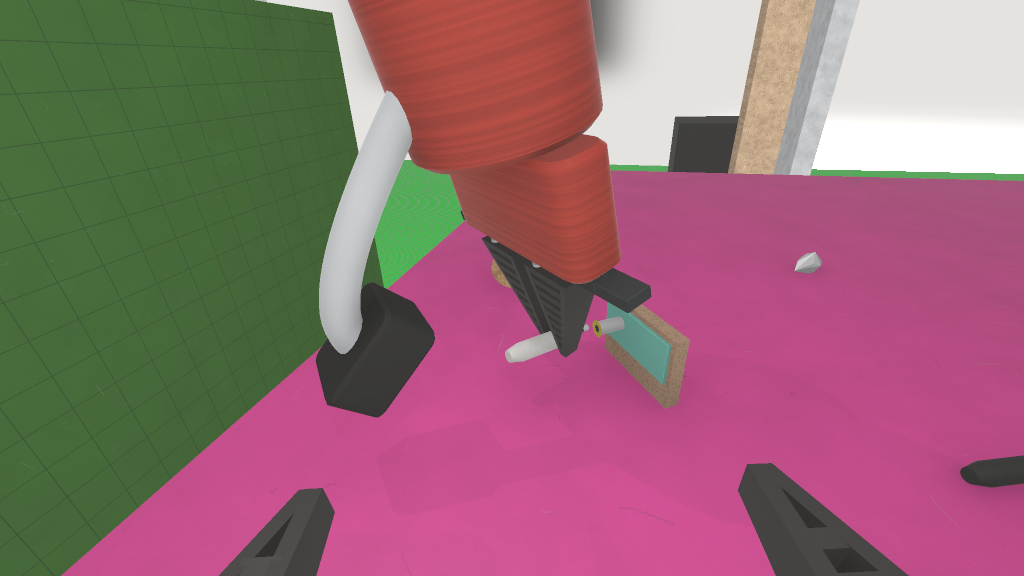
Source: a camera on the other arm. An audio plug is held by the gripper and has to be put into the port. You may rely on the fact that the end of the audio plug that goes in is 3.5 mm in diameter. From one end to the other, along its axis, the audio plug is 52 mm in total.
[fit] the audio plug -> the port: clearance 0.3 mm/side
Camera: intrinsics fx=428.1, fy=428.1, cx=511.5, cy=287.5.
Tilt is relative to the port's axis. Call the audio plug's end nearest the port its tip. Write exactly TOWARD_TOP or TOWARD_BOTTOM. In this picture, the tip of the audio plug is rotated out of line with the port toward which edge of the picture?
TOWARD_TOP
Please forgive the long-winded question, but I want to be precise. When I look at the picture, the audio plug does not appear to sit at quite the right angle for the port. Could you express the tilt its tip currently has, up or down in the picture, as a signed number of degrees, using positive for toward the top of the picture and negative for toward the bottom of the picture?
+6°
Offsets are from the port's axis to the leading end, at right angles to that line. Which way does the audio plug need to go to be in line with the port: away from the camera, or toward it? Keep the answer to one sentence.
It needs to go toward the camera.
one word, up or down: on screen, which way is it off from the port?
up
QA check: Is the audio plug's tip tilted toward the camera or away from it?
The tip is tilted 11° away from the camera.
